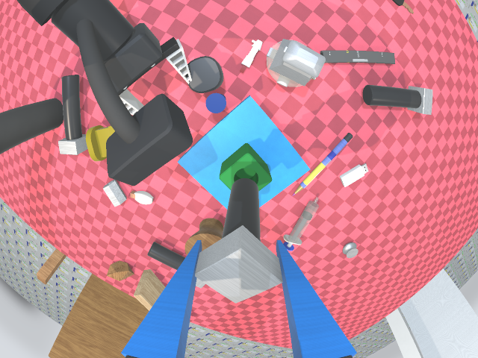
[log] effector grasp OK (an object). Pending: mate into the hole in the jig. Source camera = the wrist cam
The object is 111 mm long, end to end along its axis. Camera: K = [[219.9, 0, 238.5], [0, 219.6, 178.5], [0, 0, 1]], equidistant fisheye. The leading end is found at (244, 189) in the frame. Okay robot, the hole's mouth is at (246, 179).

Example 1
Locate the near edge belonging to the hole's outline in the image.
(245, 167)

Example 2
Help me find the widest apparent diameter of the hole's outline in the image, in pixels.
25 px

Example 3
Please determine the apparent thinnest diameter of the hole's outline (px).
22 px

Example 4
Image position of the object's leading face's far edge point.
(245, 200)

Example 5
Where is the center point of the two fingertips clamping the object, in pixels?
(238, 244)

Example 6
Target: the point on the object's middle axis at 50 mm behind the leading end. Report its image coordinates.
(242, 219)

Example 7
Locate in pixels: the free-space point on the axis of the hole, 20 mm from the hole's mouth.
(246, 187)

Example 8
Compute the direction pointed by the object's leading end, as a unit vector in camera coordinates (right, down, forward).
[0.06, -0.43, 0.90]

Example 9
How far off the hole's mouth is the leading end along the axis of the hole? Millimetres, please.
Unclear from this far: probably 16 to 41 mm. A closer look would settle it.

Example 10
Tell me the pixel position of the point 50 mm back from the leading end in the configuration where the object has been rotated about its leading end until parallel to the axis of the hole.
(246, 219)

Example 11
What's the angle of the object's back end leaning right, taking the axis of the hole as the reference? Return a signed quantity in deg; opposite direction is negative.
-3

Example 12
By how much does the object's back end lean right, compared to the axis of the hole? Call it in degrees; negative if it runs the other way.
-3

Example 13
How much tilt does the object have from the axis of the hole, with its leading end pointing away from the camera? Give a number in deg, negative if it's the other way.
0
